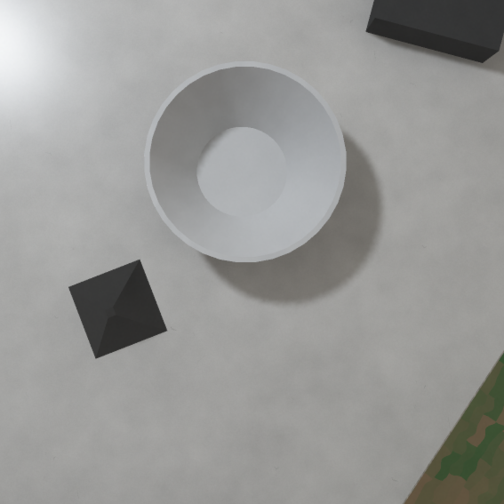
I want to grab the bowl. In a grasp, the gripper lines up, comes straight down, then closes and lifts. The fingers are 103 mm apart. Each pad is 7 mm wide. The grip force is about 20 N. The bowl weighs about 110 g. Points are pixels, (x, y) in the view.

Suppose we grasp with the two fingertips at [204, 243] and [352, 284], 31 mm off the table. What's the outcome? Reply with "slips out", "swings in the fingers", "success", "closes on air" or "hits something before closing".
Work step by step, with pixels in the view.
Way in: a finger hits the bowl at [195, 245].
Answer: hits something before closing
